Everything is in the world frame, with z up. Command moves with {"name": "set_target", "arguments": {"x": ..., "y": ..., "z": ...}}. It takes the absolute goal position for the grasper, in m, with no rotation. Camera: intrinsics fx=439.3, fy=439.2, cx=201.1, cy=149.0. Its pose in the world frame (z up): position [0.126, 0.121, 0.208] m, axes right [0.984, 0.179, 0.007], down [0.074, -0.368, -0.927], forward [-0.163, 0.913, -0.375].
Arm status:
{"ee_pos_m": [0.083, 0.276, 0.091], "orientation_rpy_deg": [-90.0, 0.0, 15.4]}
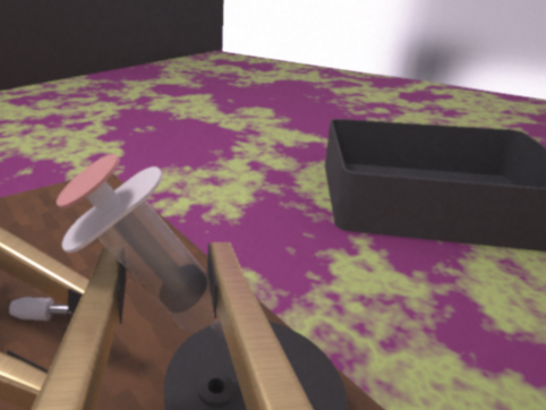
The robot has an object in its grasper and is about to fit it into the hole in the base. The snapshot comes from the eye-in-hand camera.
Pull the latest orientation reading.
[-90.0, 0.0, 15.4]
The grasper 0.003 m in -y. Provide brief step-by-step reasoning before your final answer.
Now at [0.083, 0.276, 0.091]
Move by [0.000, -0.003, 0.000]
x: 0.083 + 0.000 = 0.083
y: 0.276 - 0.003 = 0.273
z: 0.091 + 0.000 = 0.091
So: {"name": "set_target", "arguments": {"x": 0.083, "y": 0.273, "z": 0.091}}
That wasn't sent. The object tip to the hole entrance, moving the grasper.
{"name": "set_target", "arguments": {"x": 0.080, "y": 0.272, "z": 0.062}}
